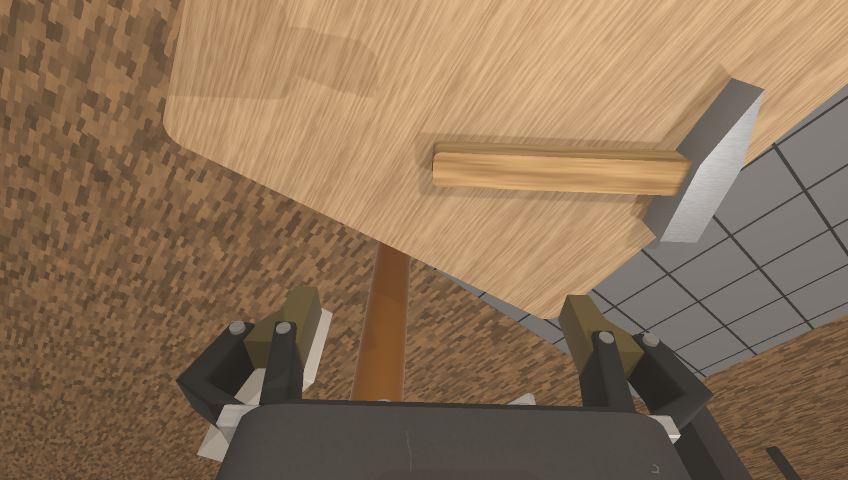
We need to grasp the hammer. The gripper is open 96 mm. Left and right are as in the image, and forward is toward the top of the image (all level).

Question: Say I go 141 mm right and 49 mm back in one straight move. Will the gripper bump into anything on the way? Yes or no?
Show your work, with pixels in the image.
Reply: Path of the gripper's tip: (441, 304) to (736, 378)
Height above the table: 156 mm to 156 mm
Nothing is in the way.
Answer: No
